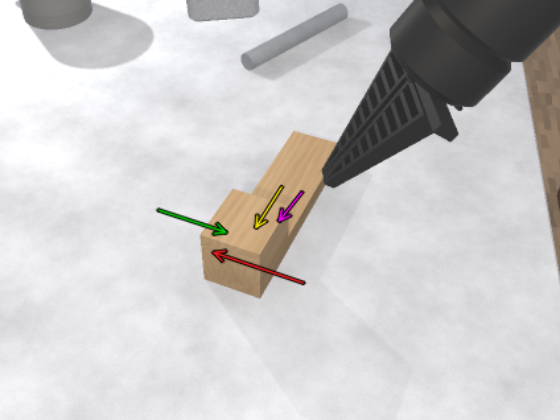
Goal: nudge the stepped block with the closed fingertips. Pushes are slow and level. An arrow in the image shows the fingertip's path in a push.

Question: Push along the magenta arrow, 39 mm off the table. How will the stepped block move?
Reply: It slides, and turns clockwise by about 10° (seen from above).
